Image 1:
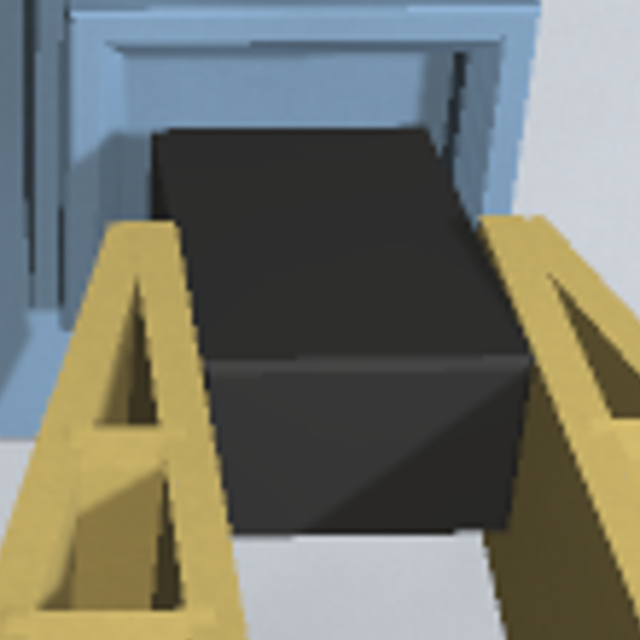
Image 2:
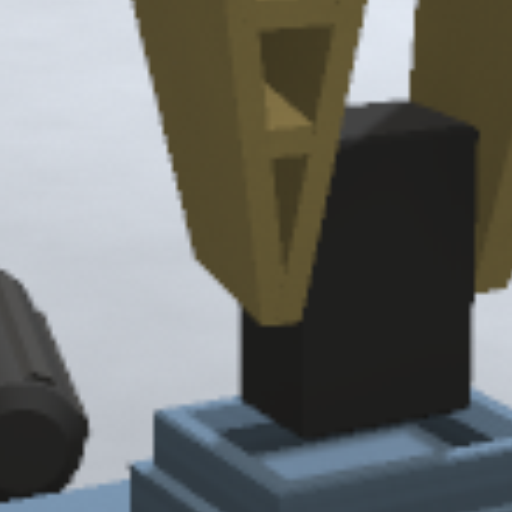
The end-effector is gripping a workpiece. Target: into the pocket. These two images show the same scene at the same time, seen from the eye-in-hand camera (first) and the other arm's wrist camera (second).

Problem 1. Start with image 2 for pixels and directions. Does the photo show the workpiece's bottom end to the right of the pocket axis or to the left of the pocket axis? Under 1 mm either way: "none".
none

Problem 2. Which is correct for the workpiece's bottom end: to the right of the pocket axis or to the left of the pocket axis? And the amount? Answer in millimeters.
0.5 mm left

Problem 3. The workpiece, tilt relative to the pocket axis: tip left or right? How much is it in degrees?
0 degrees

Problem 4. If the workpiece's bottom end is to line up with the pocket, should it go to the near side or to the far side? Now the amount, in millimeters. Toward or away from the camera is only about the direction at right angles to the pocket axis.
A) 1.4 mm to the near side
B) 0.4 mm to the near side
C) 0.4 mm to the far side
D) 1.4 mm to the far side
D

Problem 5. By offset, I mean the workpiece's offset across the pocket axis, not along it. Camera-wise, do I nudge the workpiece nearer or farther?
farther

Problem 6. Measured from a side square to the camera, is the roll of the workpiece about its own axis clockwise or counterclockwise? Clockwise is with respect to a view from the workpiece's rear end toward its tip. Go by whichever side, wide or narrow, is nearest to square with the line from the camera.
counterclockwise

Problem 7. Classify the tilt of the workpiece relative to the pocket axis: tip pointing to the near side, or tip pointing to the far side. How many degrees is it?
0 degrees
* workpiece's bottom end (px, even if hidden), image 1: (281, 203)
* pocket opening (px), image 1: (293, 177)
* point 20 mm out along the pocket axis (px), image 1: (341, 324)
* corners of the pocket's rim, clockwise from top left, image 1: (128, 68), (474, 63), (447, 280), (120, 285)
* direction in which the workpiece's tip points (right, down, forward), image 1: [-0.03, -0.46, 0.89]
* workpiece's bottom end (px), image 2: (355, 408)
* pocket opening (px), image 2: (359, 422)
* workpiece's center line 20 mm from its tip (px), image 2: (356, 224)
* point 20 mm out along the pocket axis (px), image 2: (361, 240)
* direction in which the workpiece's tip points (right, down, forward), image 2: [-0.04, 0.92, 0.39]
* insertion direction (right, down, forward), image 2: [-0.04, 0.92, 0.39]
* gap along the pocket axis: 2.1 mm
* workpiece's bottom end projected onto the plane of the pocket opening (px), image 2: (354, 427)
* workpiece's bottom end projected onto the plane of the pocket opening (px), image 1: (277, 189)
